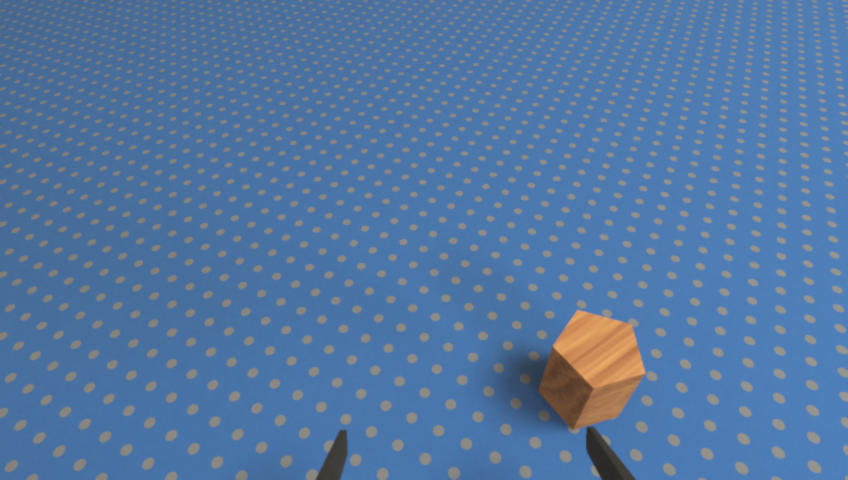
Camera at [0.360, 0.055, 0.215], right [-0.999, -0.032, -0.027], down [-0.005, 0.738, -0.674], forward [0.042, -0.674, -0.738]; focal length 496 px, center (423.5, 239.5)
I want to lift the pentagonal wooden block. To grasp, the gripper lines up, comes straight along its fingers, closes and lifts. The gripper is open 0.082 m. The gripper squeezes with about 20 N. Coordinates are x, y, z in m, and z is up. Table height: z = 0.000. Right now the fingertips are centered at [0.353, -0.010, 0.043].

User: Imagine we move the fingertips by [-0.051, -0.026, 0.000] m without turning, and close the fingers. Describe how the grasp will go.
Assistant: The fingers miss it, and close on air.

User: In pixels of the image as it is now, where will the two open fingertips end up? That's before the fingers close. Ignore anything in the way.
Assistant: [490, 374] and [710, 370]
